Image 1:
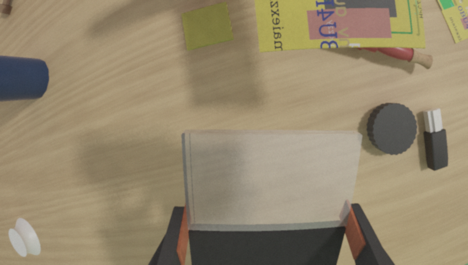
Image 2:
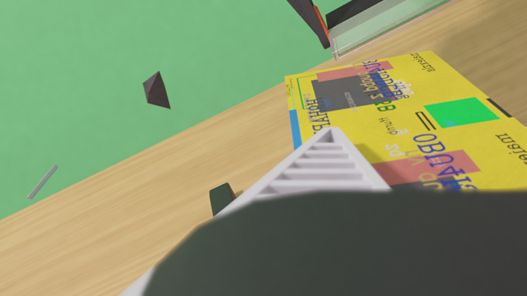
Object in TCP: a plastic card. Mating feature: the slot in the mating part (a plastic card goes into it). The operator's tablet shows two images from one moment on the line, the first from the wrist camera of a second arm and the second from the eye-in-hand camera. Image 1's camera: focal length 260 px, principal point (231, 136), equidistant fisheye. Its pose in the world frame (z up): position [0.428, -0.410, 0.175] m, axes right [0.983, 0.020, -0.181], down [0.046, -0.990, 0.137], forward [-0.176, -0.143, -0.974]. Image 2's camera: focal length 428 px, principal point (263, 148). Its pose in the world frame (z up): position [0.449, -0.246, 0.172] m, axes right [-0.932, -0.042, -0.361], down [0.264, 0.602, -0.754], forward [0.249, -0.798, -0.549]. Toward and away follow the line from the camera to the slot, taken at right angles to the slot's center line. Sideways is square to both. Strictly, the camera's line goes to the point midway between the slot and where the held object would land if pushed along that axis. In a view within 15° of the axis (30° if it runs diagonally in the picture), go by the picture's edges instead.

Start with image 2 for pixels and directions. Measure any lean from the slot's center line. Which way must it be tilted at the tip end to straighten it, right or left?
right
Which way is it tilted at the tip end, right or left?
left
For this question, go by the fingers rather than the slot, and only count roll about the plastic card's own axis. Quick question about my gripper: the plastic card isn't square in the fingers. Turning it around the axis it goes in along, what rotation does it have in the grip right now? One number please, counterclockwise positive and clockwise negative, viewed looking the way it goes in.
11°
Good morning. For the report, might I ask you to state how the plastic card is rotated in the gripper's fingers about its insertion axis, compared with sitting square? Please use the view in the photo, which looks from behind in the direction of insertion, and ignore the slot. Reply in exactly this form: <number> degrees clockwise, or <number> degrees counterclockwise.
11 degrees counterclockwise
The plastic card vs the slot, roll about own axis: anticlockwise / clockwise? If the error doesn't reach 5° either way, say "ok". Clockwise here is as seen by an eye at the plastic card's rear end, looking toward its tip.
clockwise
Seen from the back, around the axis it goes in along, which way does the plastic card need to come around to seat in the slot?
Counterclockwise
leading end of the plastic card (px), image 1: (344, 47)
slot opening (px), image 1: (275, 131)
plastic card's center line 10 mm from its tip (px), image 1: (341, 15)
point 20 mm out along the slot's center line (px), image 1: (277, 67)
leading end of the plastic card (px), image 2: (356, 64)
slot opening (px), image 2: (399, 25)
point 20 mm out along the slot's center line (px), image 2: (409, 40)
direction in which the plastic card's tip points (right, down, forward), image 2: [0.00, -0.48, 0.88]
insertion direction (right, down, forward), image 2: [0.08, -0.52, 0.85]
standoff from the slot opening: 27.3 mm
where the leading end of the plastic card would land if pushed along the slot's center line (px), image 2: (349, 42)
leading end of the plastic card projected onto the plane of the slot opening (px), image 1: (339, 134)
